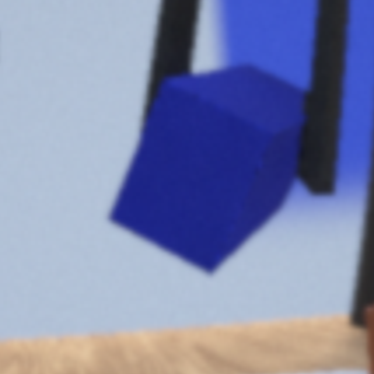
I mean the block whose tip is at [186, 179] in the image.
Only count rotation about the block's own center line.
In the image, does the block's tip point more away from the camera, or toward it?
toward
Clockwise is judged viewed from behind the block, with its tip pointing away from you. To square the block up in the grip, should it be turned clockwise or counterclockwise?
clockwise
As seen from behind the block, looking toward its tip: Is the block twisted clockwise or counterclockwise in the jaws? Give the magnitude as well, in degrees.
counterclockwise, 26°
